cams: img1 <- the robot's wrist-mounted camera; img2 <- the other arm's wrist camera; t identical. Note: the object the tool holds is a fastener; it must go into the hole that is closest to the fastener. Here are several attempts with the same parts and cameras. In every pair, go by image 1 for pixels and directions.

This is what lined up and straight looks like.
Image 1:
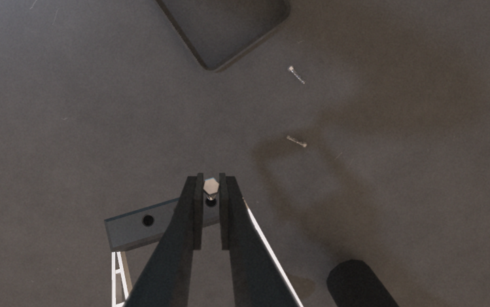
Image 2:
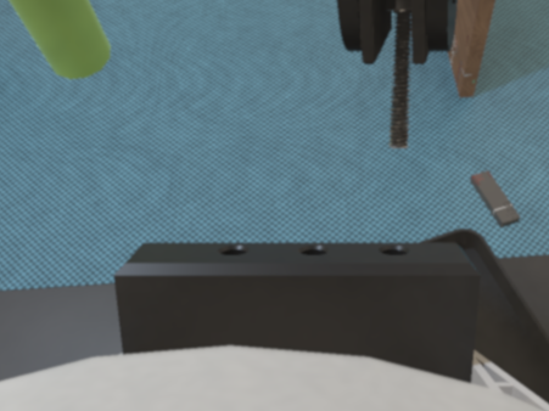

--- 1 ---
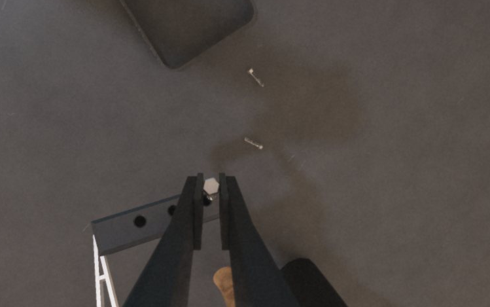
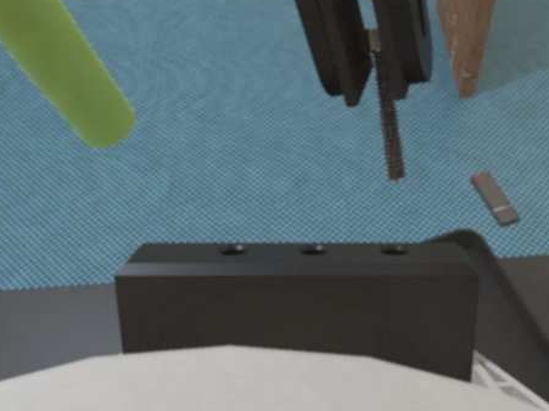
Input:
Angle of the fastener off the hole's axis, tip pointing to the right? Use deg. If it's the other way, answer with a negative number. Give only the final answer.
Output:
9.7
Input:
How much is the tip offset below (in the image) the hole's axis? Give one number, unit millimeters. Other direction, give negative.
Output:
0
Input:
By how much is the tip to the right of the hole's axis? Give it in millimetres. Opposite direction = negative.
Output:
0
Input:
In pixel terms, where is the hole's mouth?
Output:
[206, 200]
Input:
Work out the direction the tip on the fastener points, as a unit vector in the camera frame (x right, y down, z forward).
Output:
[0.00, 0.25, 0.97]
